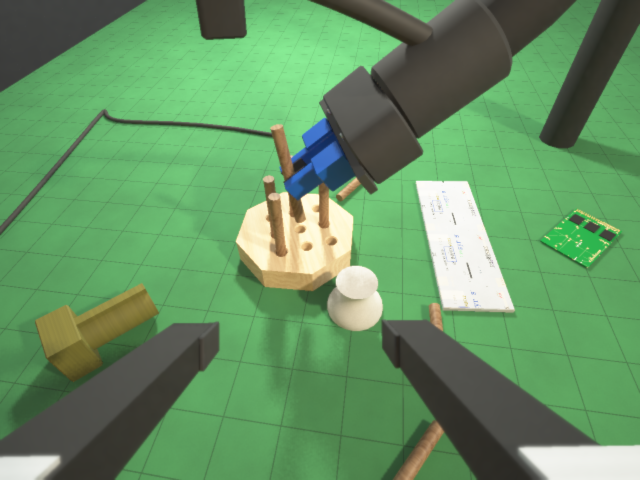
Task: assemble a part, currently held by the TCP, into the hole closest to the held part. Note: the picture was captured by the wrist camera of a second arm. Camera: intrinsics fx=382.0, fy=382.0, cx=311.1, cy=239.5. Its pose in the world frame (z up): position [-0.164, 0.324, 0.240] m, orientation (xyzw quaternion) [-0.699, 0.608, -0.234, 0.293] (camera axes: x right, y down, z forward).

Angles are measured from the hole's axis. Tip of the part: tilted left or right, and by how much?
Right by 9°
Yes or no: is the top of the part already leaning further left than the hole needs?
yes
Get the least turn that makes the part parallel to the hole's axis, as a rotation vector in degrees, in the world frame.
[10, -6, 0]
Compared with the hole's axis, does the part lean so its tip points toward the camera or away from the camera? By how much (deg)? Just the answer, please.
8° toward
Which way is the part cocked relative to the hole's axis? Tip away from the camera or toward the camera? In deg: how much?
8° toward
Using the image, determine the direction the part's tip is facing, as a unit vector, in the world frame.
[-0.11, -0.18, -0.98]
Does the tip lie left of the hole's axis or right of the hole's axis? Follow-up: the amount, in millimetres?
4 mm left
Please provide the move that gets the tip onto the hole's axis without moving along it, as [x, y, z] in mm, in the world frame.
[3.2, -3.0, 0.0]
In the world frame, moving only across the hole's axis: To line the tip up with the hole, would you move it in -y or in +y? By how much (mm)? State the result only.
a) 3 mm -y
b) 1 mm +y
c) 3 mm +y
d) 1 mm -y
a
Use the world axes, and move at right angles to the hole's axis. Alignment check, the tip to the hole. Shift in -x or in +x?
+x
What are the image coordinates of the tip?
(300, 219)
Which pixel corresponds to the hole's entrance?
(306, 246)
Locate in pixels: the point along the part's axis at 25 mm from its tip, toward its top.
(293, 193)
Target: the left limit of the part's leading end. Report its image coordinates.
(295, 220)
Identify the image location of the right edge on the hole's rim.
(312, 245)
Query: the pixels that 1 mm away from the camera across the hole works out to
0.9
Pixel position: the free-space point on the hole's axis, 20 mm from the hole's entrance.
(305, 229)
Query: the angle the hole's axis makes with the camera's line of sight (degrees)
43
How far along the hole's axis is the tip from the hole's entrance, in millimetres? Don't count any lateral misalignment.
33 mm
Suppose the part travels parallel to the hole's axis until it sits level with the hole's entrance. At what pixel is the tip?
(302, 248)
